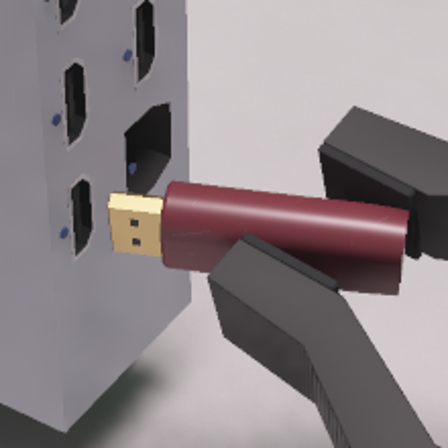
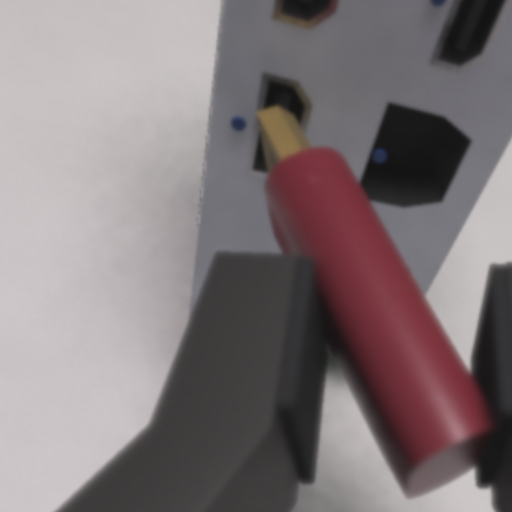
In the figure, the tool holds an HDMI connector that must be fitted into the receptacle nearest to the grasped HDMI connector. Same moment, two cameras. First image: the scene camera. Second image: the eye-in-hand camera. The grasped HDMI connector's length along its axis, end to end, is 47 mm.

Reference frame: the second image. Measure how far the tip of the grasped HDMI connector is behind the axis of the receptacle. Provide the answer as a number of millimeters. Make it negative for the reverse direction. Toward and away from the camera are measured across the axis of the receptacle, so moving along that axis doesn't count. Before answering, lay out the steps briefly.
The second image: tip at (280, 148), receptacle at (279, 132)
The first image: tip at (112, 217), receptacle at (82, 214)
Let g be the gap along the axis, d the offset away from the second image's camera, and s the offset to the right in the second image
s ≈ 0.2 mm
In the second image it looks 1.9 mm out along the axis: 0.58 g + 0.81 d = 1.9
In the first image it looks 4.8 mm out along the axis: 0.89 g + 0.38 d + 0.27 s = 4.8
Solving: g = 6.2 mm, d = -2.1 mm
=> -2.1
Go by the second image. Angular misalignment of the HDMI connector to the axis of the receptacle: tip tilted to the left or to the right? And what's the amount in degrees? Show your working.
Tip at (280, 148)
30 mm back along its center line: (379, 332)
If it were straight, that would be at (276, 331)
The difference has a component of 105.3 px to the right
At about 9.31 px/mm, that's 105.3 / 9.31 = 11.3 mm
Its tail end leans asin(11.3 / 30) = 22° that way, so its tip points to the left
=> Left, 22°
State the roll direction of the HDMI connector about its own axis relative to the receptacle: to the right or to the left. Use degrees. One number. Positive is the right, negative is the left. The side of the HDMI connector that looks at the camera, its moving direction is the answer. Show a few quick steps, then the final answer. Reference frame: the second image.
Across its tip, its midline runs from (264, 153) to (296, 143)
Matched to the receptacle, that would run from (264, 148) to (296, 147)
So it's rolled about 19° to the left
=> -19
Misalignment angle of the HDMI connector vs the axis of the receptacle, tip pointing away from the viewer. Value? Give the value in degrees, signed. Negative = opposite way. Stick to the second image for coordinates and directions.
-6
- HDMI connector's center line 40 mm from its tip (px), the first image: (358, 248)
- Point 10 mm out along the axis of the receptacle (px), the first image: (132, 234)
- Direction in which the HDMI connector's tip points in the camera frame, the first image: [-0.96, -0.13, 0.25]
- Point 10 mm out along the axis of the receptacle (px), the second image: (277, 179)
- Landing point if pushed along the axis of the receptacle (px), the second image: (281, 119)
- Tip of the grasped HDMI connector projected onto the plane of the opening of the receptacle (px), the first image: (81, 205)
